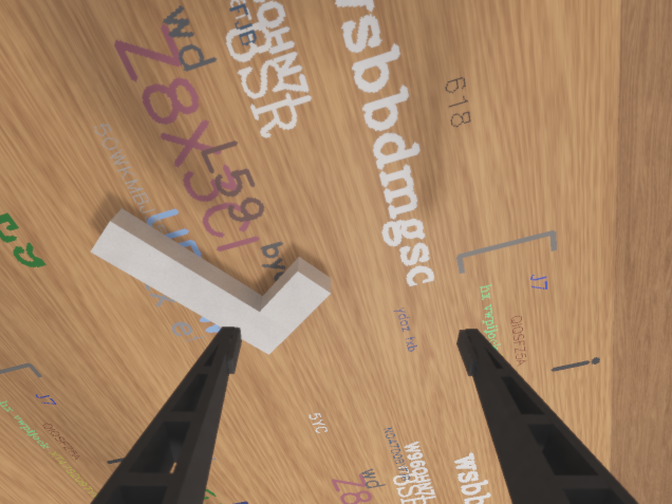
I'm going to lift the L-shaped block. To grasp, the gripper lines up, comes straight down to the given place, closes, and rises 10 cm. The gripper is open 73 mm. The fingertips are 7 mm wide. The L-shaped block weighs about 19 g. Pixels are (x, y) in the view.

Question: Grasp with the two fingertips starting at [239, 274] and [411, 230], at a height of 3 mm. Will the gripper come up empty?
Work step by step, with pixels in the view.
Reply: Way in: a finger hits the L-shaped block at [230, 293].
Answer: Yes.
